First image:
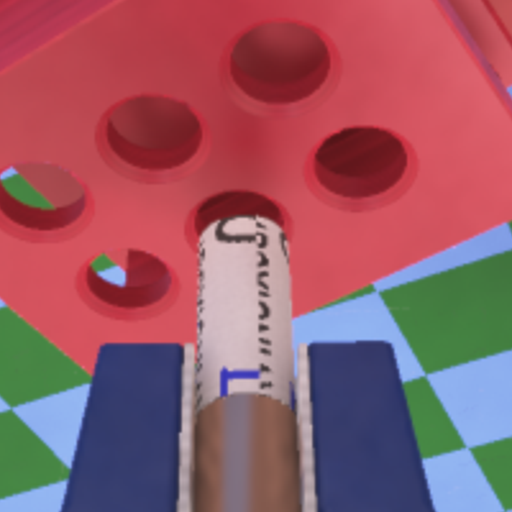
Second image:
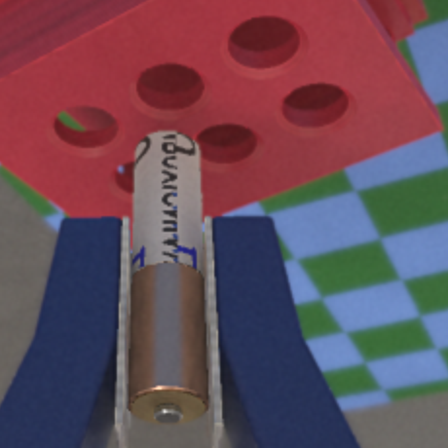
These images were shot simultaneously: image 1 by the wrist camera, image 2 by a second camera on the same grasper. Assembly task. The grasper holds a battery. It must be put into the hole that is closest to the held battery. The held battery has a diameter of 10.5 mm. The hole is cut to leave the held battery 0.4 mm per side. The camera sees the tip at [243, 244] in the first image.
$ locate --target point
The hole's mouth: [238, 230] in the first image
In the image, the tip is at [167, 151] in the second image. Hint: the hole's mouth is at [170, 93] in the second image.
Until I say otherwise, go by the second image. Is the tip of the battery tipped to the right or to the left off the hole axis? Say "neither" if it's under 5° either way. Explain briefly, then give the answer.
Tip at [167, 151]
30 mm back along its center line: [167, 312]
If it were straight, that would be at [168, 317]
The difference has a component of 1.0 px to the left
At about 7.17 px/mm, that's 1.0 / 7.17 = 0.1 mm
Its tail end leans asin(0.1 / 30) = 0° that way
Answer: neither
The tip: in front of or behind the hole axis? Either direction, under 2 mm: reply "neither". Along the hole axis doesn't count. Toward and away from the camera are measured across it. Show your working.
The second image: tip at [167, 151], hole at [170, 93]
The first image: tip at [243, 244], hole at [238, 230]
Let g be the gap along the axis, d the offset away from the second image's camera, and s the offset to the right in the second image
s ≈ -0.6 mm
In the second image it looks 9.5 mm out along the axis: 0.73 g + 0.69 d = 9.5
In the first image it looks 1.6 mm out along the axis: 0.69 g - 0.72 d + 0.01 s = 1.6
Solving: g = 7.9 mm, d = 5.4 mm
Answer: Behind
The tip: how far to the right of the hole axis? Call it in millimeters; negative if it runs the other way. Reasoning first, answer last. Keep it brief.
Tip at [167, 151], hole at [170, 93]
Gap along the axis ≈ 8.0 mm
Pushed straight in, it lands at [166, 114]
Its miss has a component of 3.5 px to the left
Scale that way ≈ 5.97 px/mm
Offset = 3.5 / 5.97 = 0.6 mm
Answer: -0.6
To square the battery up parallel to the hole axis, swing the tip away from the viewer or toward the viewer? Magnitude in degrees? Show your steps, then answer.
If it were straight, the battery would be seen about 51° from end-on
It's seen about 48° from end-on
Its tail end leans 51 - 48 = 3° toward the viewer, so its tip points away from the viewer
Answer: 3° toward
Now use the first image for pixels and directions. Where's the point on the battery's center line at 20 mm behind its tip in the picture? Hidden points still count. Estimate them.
[245, 382]
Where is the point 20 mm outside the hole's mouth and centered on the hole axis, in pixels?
[239, 352]
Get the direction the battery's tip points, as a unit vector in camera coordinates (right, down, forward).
[0.00, -0.71, 0.71]
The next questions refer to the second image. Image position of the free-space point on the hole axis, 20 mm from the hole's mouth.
[171, 190]
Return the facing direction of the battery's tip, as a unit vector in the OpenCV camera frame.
[0.01, -0.72, 0.70]
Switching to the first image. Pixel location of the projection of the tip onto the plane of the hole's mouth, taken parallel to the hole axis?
[243, 198]
